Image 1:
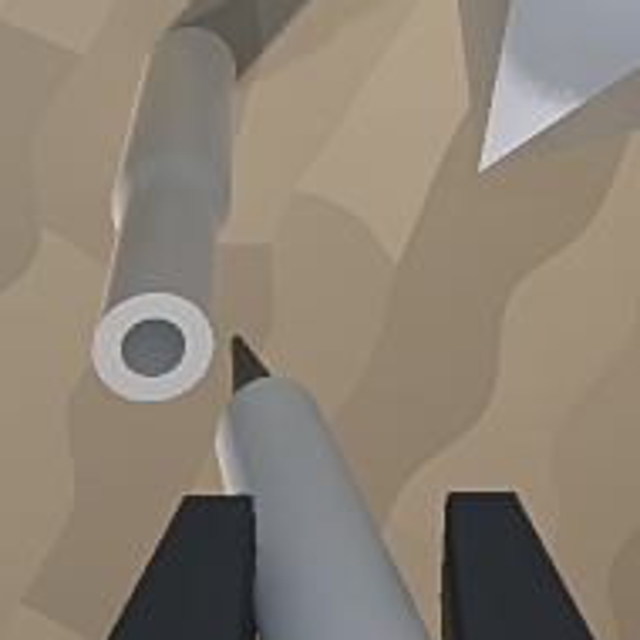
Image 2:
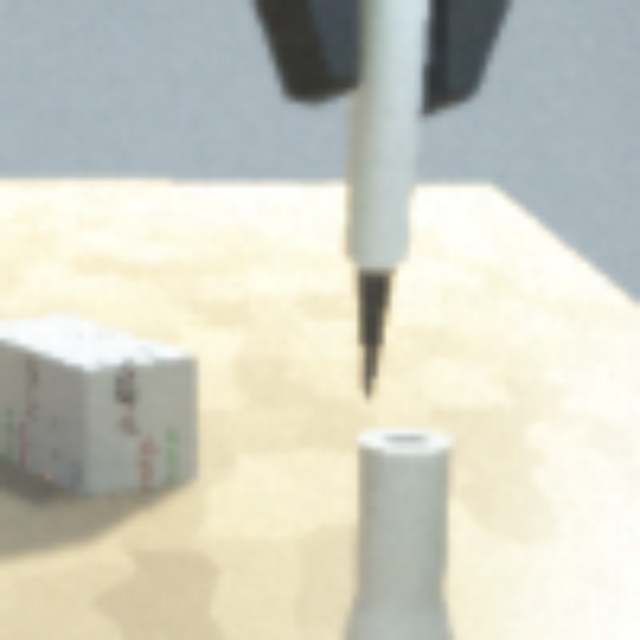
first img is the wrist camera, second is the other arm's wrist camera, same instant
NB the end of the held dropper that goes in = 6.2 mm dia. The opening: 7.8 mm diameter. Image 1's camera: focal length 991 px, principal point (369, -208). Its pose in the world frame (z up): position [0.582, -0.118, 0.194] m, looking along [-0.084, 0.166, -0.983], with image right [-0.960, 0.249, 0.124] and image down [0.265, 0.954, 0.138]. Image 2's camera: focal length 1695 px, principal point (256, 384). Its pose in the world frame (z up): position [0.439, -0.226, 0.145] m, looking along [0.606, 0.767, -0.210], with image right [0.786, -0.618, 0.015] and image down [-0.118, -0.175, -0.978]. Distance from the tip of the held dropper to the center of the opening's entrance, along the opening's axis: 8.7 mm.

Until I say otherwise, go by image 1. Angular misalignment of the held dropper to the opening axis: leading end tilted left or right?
Left
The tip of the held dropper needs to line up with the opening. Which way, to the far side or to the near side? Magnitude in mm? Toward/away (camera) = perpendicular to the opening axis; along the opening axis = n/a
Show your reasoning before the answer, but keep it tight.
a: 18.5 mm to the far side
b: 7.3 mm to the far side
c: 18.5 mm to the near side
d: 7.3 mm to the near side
Image 1: leading end at (236, 340), opening at (153, 347)
Image 2: leading end at (367, 399), opening at (405, 440)
Let g be the gap along the axis, d the offset away from image 1's camera, and s the offset to the right in image 1
s ≈ 9.6 mm
In image 1 it looks -1.1 mm out along the axis: 0.6 g + 0.8 d - 0.05 s = -1.1
In image 2 it looks 5.9 mm out along the axis: 0.97 g + 0.22 d - 0.1 s = 5.9
Solving: g = 8.7 mm, d = -7.3 mm
Final answer: b
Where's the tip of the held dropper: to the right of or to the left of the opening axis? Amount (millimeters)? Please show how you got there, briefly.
Leading end at (236, 340), opening at (153, 347)
Gap along the axis ≈ 8.7 mm
Pushed straight in, it lands at (237, 291)
Its miss has a component of 79.6 px right
Scale that way ≈ 8.32 px/mm
Offset = 79.6 / 8.32 = 9.6 mm
Final answer: Right, 9.6 mm
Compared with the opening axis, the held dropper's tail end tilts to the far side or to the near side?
Near side
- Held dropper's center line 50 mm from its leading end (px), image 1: (330, 606)
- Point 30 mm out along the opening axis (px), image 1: (123, 573)
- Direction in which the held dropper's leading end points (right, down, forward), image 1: [-0.25, 0.18, 0.95]
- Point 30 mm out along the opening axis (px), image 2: (412, 247)
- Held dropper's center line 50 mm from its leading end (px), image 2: (386, 80)
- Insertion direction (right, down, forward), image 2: [-0.02, 0.98, 0.21]
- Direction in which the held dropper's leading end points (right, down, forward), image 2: [-0.02, 0.85, 0.53]
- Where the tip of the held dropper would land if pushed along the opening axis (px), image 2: (366, 455)
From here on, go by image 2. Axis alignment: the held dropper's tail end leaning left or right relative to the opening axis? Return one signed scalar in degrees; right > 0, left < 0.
2
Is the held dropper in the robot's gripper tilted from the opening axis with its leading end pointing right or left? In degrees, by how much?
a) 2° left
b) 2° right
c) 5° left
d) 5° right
a
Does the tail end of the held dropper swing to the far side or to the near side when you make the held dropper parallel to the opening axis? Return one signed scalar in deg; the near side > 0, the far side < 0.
-20
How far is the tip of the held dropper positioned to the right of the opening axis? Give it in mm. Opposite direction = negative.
-5.9
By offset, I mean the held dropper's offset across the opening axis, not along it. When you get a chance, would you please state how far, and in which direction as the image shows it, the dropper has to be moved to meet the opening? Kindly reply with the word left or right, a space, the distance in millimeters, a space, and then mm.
right 5.9 mm
